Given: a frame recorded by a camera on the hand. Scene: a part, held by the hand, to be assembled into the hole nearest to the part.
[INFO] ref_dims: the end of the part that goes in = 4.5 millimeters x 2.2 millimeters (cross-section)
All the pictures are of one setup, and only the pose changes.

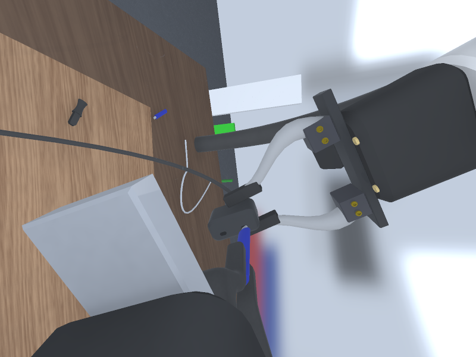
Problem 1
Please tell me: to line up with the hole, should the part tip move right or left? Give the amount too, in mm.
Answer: 0.3 mm left
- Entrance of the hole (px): (244, 227)
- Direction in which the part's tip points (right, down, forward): [0.07, -0.16, 0.98]

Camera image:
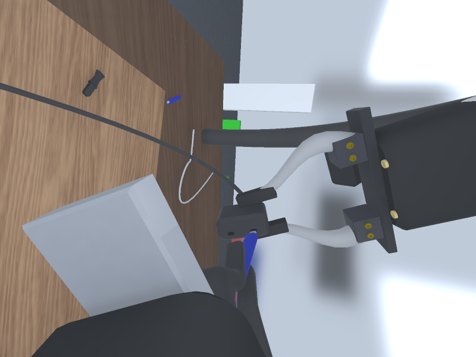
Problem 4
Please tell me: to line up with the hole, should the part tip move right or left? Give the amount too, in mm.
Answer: 0.4 mm right
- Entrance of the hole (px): (253, 230)
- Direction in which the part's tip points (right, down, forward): [0.22, -0.09, 0.97]

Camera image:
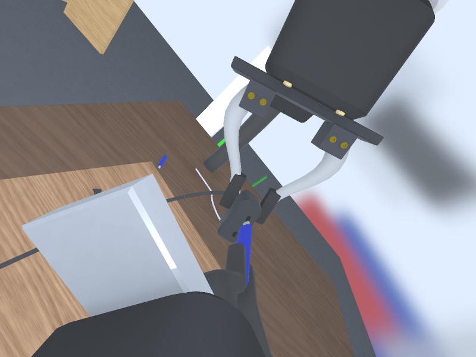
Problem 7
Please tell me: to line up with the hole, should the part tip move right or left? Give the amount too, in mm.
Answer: 1.2 mm right
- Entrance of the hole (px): (248, 218)
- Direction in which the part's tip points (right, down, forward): [0.11, -0.24, 0.97]

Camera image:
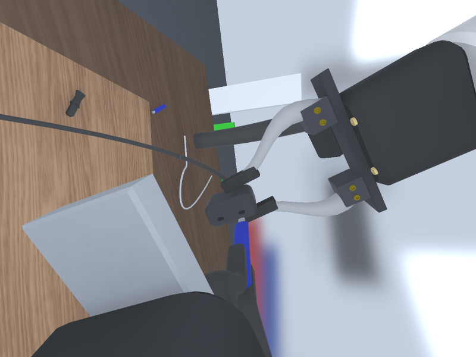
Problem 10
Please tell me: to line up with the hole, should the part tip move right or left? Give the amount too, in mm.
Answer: 0.0 mm
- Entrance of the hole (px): (241, 212)
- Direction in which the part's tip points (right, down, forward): [0.02, -0.29, 0.96]
